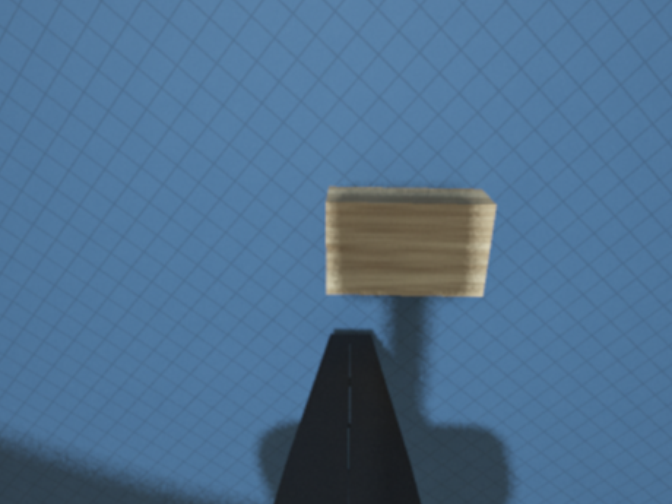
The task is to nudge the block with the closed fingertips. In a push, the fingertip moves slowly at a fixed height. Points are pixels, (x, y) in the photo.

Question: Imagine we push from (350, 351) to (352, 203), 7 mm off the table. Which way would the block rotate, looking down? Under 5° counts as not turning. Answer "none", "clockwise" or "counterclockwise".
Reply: clockwise

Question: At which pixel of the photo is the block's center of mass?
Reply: (404, 241)

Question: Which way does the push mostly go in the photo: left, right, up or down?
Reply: up
